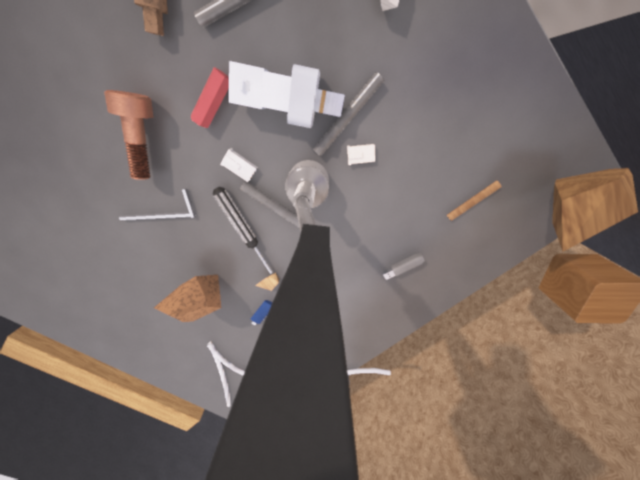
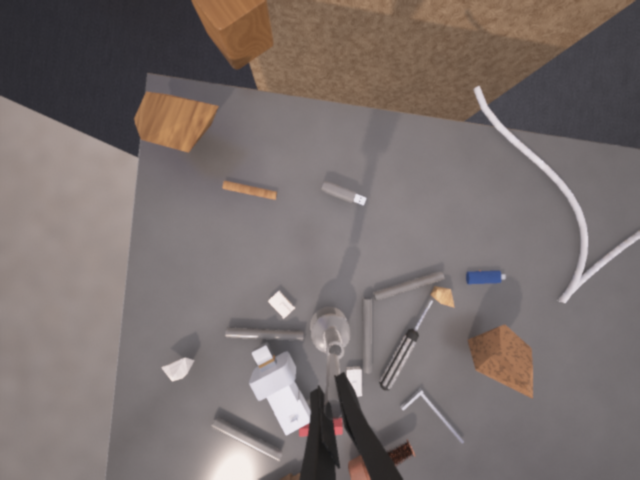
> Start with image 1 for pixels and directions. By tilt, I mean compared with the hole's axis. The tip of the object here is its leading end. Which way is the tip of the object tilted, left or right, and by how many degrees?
Left, 11 degrees
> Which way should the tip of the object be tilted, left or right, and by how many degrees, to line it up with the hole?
Right, 11 degrees
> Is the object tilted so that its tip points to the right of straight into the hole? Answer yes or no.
no
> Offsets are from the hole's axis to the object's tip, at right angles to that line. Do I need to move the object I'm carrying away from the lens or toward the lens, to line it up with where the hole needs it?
I need to move it away from the lens.
